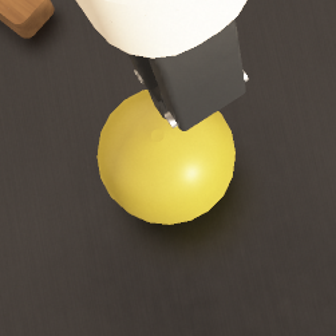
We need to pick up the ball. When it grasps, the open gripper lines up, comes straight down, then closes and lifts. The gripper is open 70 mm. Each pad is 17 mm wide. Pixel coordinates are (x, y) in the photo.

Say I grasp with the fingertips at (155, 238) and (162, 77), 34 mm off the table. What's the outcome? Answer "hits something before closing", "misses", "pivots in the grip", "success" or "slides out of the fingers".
success
